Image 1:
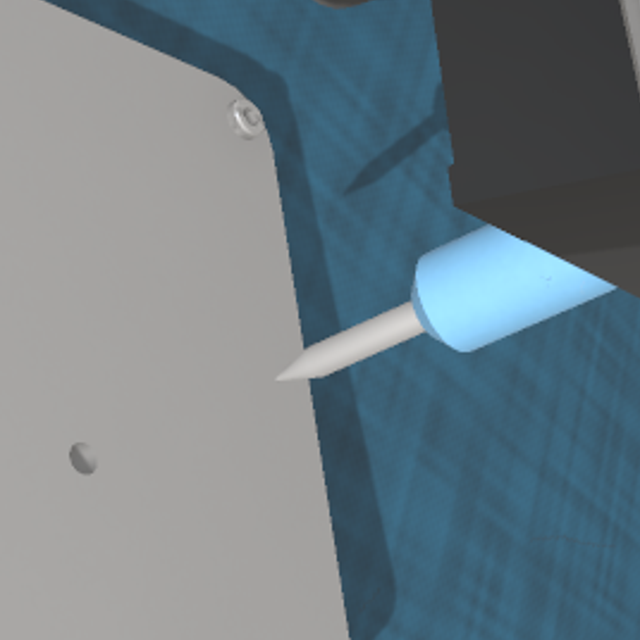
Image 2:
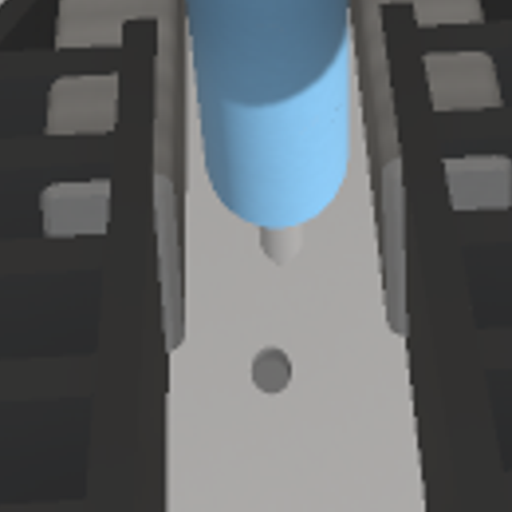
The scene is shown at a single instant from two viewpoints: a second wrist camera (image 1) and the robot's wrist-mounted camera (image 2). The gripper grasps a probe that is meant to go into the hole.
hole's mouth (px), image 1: x=83, y=458
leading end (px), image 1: x=277, y=379
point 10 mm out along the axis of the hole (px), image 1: x=159, y=426
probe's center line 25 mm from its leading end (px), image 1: x=504, y=277
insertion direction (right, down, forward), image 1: [-0.87, 0.33, 0.36]
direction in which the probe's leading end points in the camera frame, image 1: [-0.88, 0.37, 0.31]
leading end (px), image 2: x=282, y=263
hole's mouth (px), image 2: x=271, y=370
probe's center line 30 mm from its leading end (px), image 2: x=271, y=72
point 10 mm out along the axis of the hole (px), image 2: x=274, y=330
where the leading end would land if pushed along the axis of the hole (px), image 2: x=272, y=370
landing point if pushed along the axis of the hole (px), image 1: x=83, y=459
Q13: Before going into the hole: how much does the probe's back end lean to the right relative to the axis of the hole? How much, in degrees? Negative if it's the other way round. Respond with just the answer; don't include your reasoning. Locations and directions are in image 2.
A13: -3
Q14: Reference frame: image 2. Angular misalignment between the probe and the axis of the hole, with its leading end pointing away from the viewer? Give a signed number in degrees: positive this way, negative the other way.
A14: -2
